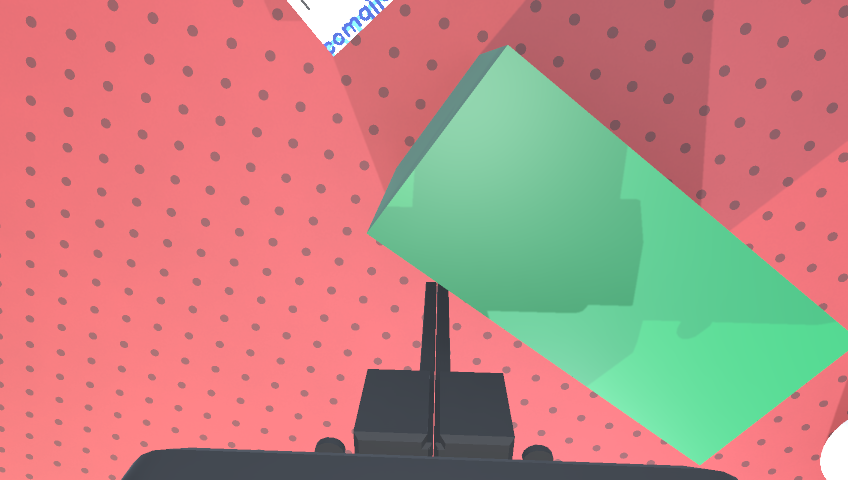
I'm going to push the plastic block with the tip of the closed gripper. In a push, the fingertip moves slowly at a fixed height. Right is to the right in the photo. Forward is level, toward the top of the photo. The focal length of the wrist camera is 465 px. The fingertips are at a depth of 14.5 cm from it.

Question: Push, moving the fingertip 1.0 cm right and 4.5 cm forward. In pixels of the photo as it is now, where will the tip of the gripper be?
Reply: (474, 171)

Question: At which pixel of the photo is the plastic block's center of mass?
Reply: (576, 234)

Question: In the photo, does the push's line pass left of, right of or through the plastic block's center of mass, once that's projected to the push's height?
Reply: Left of it

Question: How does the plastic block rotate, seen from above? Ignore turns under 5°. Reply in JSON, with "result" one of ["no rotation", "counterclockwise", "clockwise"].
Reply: {"result": "clockwise"}

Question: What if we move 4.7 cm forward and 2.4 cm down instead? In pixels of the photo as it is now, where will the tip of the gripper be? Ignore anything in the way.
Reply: (438, 148)

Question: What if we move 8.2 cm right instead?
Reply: (704, 318)

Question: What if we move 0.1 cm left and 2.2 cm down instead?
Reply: (435, 283)

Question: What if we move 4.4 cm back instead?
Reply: (435, 425)
